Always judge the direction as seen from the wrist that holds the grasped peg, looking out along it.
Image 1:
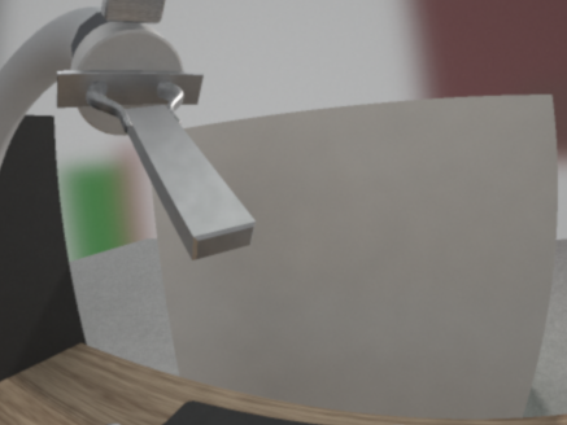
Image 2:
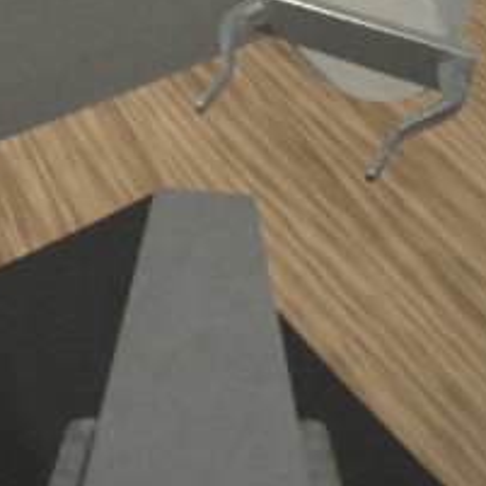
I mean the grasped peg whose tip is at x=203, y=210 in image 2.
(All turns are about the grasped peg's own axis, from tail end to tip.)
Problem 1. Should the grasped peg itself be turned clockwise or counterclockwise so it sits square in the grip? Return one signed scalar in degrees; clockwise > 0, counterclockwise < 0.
-5
